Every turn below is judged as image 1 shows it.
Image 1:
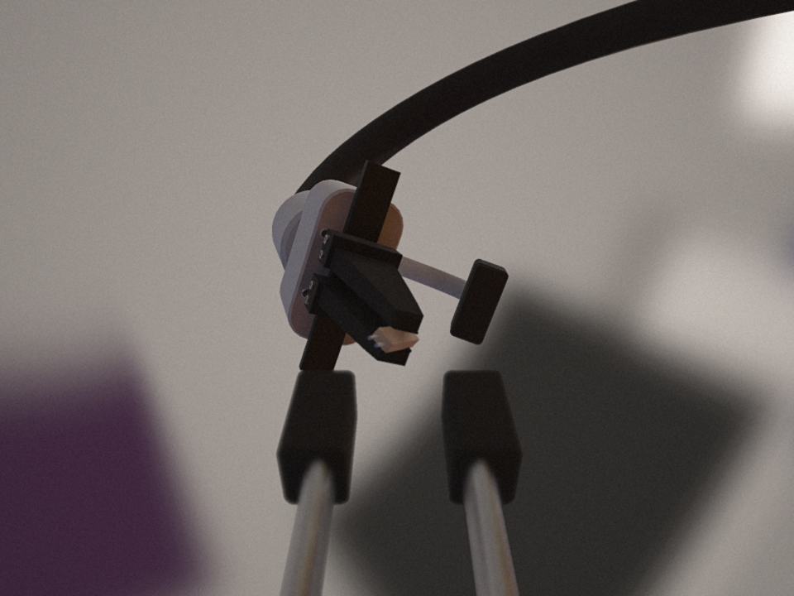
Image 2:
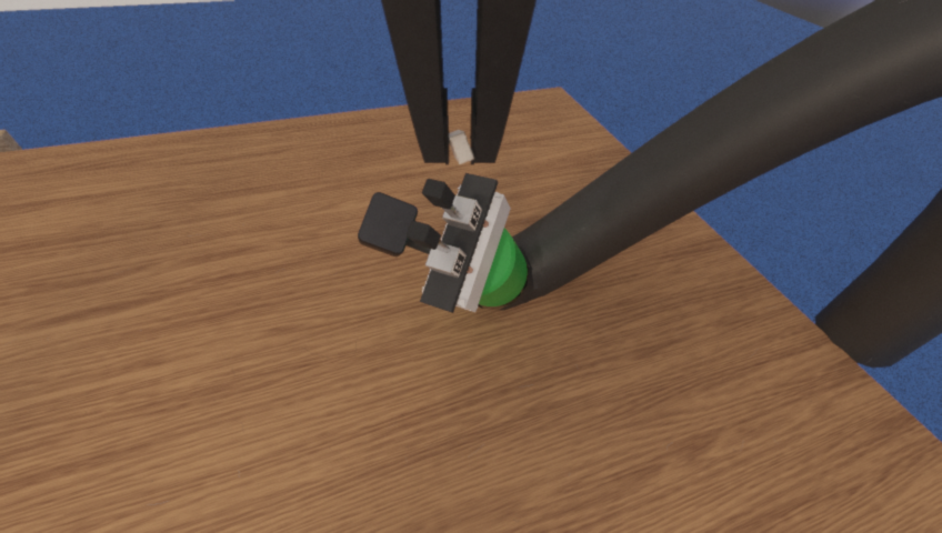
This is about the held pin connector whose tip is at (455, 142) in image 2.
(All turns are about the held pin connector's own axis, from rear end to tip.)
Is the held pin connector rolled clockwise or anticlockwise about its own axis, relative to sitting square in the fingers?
clockwise

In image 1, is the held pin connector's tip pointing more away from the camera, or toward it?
toward

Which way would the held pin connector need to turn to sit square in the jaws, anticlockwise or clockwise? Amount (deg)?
20.8° anticlockwise
